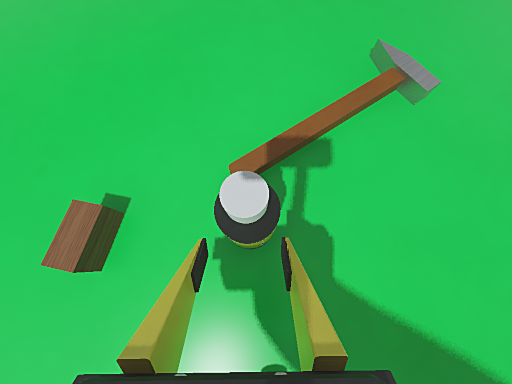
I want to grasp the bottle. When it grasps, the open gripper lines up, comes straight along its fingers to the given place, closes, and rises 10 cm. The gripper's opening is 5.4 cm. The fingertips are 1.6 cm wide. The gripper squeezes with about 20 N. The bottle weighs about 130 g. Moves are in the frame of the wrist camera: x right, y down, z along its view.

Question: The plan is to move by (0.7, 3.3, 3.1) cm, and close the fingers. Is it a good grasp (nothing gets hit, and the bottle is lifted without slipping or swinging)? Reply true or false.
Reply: false

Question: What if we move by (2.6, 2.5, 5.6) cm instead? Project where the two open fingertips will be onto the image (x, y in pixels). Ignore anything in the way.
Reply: (246, 257) and (300, 256)

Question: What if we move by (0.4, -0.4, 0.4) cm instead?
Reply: (214, 240) and (286, 239)
